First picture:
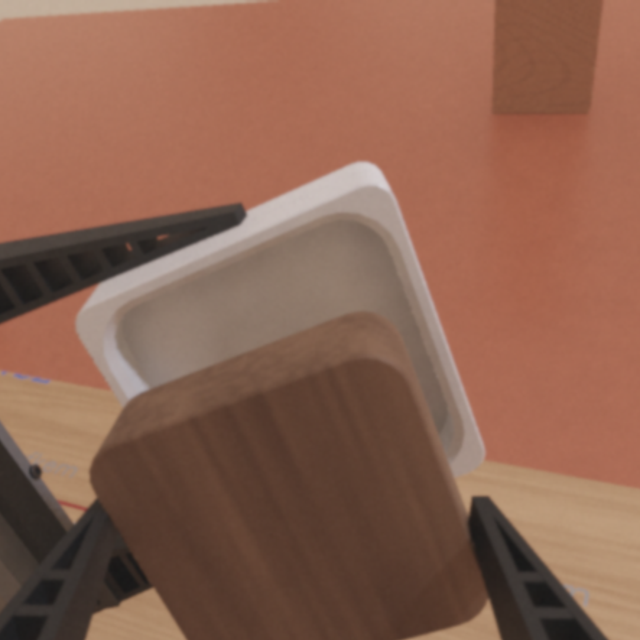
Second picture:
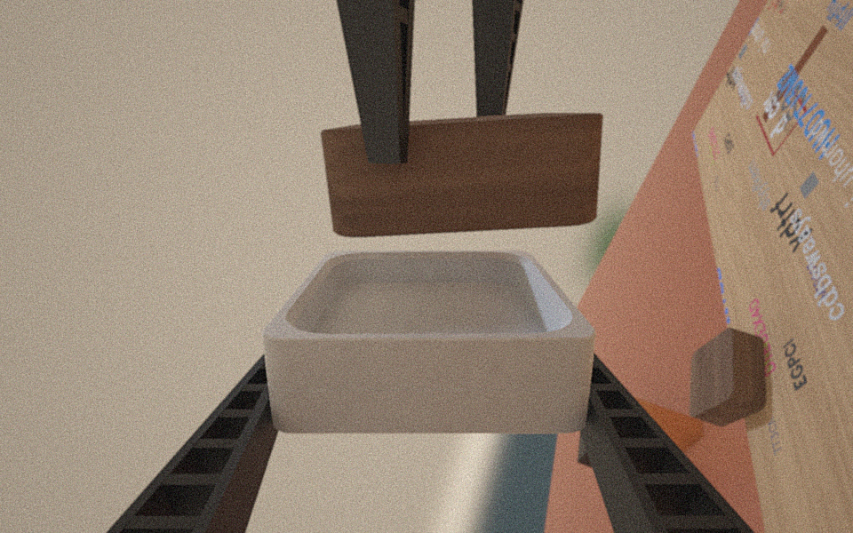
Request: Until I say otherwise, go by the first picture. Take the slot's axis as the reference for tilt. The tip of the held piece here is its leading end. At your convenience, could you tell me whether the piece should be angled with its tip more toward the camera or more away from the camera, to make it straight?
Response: Toward

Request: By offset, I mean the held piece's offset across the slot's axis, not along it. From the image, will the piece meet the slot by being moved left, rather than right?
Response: Yes

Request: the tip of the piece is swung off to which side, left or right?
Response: right

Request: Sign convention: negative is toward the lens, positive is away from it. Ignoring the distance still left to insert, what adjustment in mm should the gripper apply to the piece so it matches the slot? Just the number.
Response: -8

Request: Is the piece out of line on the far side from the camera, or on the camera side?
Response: On the far side from the camera, 8 mm.

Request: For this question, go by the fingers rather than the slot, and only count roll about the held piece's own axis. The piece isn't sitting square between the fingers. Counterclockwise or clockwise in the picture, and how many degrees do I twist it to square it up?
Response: Clockwise, 23.0°
